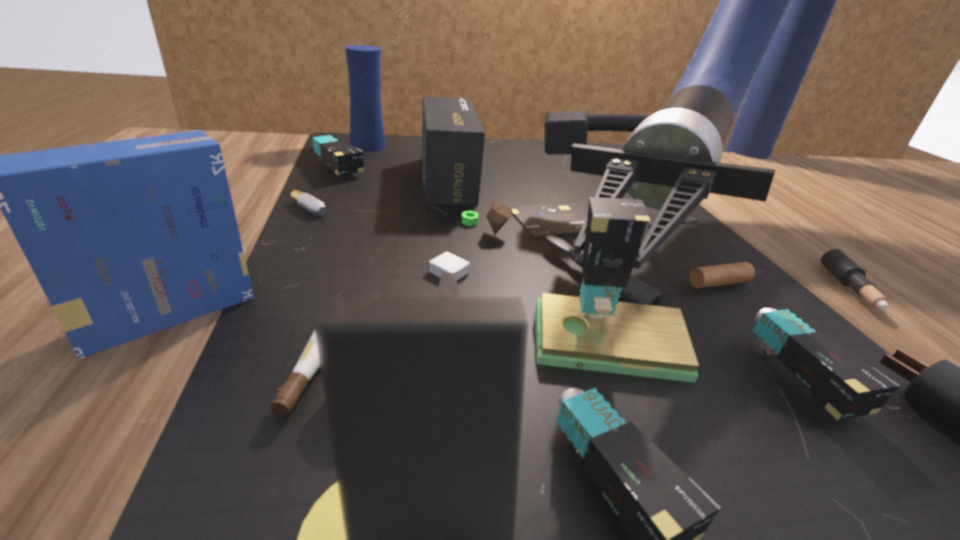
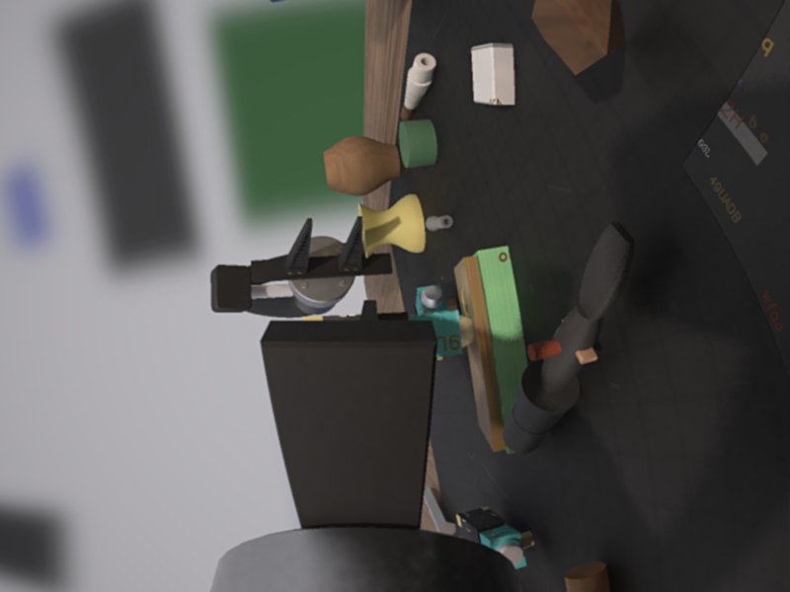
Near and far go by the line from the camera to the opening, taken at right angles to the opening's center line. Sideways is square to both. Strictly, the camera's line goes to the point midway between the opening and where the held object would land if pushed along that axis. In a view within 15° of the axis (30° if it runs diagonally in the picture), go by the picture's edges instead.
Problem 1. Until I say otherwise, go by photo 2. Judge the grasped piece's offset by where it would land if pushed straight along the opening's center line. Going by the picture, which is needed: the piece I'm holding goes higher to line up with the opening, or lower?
higher

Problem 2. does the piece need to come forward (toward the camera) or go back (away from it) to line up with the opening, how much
back, 9 mm

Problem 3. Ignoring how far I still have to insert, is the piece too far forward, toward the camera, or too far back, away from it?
It's too far forward.

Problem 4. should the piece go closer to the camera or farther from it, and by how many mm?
farther from the camera, 9 mm

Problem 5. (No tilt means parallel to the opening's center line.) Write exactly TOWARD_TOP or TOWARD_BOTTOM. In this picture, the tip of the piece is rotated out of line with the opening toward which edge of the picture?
TOWARD_BOTTOM

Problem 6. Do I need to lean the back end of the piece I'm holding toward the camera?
No.
